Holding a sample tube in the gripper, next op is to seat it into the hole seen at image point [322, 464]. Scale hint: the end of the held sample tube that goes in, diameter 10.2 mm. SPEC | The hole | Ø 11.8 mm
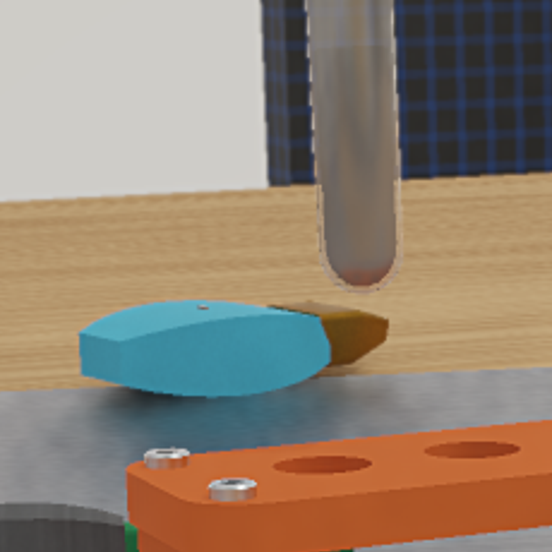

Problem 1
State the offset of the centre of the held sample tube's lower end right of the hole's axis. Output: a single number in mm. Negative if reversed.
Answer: +5.6

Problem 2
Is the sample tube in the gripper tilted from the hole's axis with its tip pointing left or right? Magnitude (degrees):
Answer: 1 deg right

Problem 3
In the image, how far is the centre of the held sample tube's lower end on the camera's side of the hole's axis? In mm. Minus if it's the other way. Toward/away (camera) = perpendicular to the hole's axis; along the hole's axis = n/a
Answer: -12.6

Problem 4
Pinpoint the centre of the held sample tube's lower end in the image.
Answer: (363,292)

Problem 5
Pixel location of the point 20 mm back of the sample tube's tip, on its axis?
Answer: (355,125)

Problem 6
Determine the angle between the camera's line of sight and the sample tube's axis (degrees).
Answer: 82

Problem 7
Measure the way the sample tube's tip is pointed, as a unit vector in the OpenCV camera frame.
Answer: [0.03, 0.97, 0.26]

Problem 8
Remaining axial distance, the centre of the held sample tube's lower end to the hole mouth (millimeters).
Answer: 18.7 mm

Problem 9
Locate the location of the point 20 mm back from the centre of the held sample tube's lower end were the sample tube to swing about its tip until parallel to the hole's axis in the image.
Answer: (357,125)

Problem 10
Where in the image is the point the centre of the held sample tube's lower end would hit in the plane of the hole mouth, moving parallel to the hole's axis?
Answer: (368,445)
